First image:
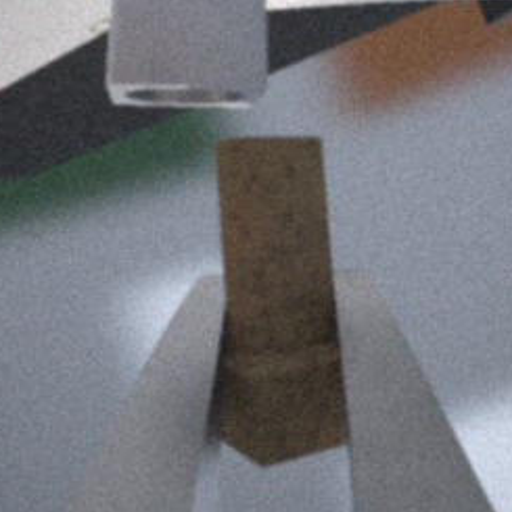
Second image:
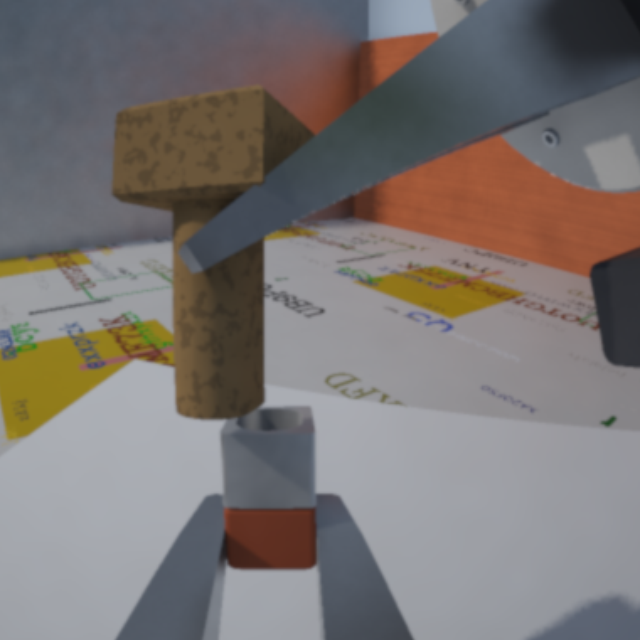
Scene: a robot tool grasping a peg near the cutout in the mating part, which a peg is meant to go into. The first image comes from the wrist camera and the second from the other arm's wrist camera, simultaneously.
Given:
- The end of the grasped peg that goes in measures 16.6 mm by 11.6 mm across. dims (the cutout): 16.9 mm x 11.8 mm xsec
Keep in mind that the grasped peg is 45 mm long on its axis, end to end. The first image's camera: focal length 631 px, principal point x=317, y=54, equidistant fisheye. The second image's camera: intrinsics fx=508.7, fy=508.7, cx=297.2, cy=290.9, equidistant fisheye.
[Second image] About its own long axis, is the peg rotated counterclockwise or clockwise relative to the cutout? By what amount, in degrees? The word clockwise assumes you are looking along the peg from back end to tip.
18° clockwise
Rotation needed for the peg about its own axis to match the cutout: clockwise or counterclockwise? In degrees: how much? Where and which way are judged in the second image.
18° counterclockwise
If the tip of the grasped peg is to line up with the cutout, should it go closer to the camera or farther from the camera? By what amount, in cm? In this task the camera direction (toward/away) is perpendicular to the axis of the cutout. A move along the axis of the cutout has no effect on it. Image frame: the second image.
1.2 cm farther
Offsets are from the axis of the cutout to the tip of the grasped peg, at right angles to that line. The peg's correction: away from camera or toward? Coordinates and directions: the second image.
Away from the camera.
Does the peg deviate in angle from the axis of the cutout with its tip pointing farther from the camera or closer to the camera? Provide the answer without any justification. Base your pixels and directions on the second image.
farther
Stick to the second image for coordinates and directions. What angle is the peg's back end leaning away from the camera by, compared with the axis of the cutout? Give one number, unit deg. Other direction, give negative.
-3
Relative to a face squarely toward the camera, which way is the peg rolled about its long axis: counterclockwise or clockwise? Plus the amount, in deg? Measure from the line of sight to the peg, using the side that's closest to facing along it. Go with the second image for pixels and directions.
27° clockwise
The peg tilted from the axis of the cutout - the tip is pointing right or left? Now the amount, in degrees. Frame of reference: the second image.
1° left
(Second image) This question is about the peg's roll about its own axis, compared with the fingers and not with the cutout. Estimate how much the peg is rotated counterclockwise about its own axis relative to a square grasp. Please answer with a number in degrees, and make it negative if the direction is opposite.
-32
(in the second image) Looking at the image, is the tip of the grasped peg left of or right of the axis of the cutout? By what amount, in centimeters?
0.8 cm left
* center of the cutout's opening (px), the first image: x=185, y=96
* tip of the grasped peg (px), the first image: x=269, y=141
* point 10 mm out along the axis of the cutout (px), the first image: x=184, y=169
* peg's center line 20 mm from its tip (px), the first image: x=278, y=273
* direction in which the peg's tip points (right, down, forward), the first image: [-0.08, -0.97, 0.24]
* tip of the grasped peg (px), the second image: x=221, y=405
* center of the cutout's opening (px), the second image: x=269, y=418
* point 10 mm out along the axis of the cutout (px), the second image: x=268, y=364
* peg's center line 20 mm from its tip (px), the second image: x=219, y=276
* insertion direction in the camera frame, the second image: [0.02, 1.00, -0.01]
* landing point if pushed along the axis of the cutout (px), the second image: x=223, y=438
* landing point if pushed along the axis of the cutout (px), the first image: x=268, y=106
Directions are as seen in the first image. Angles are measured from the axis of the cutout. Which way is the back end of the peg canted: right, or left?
It's canted right.
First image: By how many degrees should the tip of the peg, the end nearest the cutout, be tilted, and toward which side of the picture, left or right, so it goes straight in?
3° to the right
